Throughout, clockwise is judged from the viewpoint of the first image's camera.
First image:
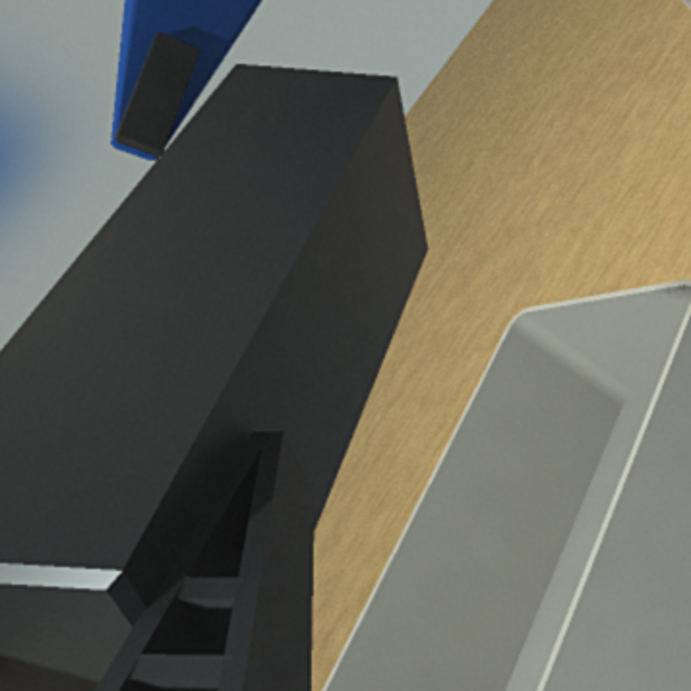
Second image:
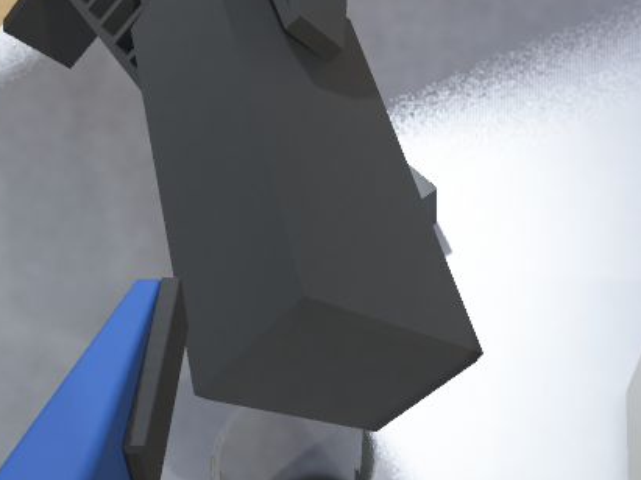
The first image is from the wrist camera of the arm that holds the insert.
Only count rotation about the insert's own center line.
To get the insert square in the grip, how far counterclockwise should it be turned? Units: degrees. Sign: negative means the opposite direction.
6
